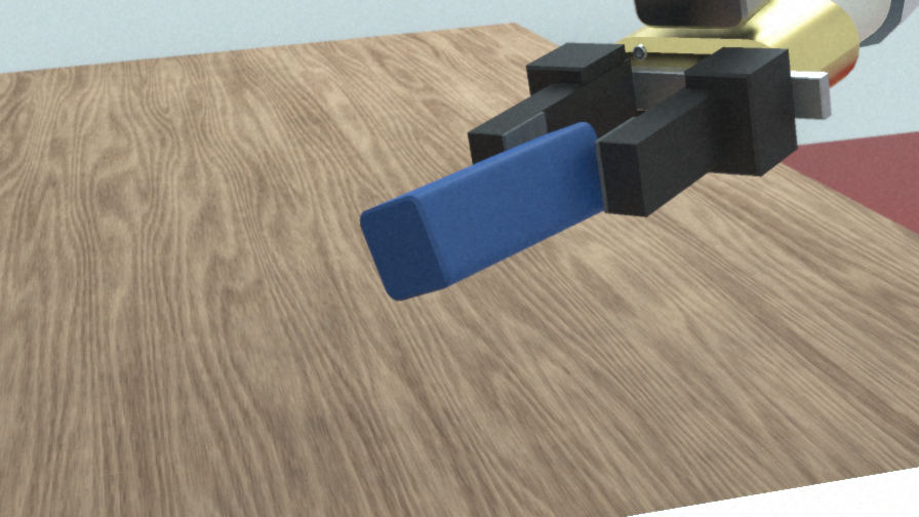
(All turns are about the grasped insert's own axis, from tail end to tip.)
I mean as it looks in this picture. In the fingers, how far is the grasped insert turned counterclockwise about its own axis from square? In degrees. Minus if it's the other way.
20
